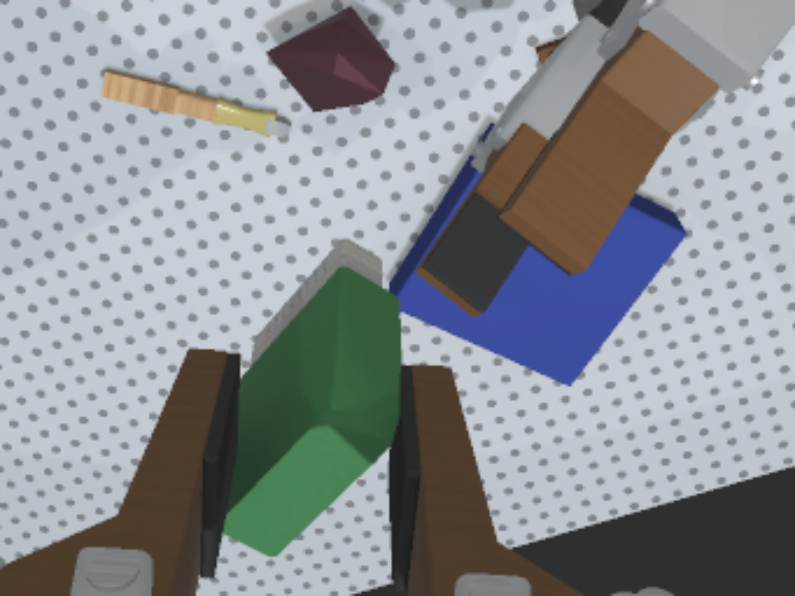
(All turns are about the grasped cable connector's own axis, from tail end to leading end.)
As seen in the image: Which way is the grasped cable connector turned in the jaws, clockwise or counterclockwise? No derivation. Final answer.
Clockwise

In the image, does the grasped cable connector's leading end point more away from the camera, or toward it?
Away
